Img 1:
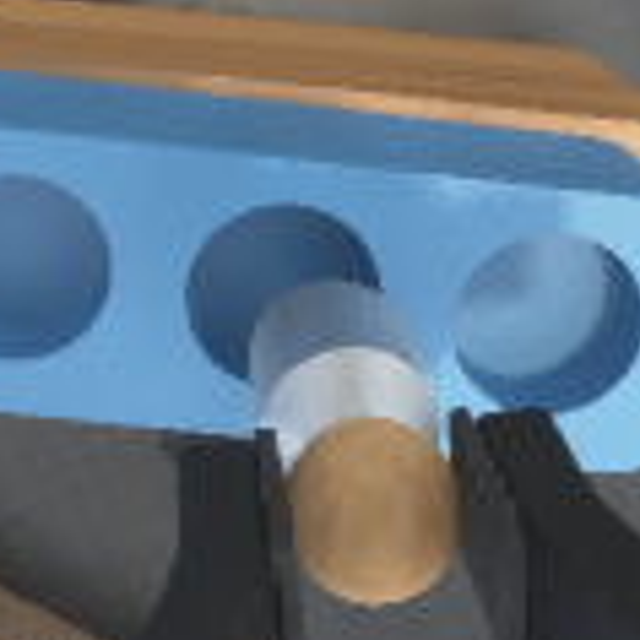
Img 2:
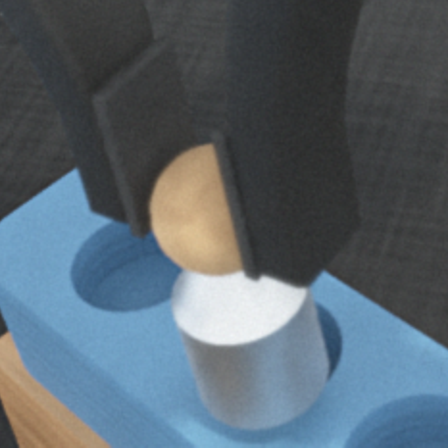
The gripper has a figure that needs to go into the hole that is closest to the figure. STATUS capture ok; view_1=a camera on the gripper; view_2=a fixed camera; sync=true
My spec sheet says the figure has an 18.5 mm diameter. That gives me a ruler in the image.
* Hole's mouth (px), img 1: x=283, y=297
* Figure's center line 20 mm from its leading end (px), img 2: x=236, y=278
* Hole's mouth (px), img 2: x=266, y=351
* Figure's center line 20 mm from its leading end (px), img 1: x=353, y=441
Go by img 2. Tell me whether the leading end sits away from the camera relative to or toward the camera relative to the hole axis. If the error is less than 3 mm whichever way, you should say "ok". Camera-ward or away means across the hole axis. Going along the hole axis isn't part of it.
Toward
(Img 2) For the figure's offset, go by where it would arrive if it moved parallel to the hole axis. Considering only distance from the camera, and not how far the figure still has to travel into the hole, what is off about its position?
It is too close to the camera
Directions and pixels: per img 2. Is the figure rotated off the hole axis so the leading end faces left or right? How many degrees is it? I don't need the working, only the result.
0°
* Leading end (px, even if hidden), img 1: x=330, y=355
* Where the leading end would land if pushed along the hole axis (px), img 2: x=268, y=392
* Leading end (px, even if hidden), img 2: x=264, y=376
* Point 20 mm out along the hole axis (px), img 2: x=240, y=254
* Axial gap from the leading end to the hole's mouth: 3.4 mm
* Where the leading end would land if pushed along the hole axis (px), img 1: x=326, y=342
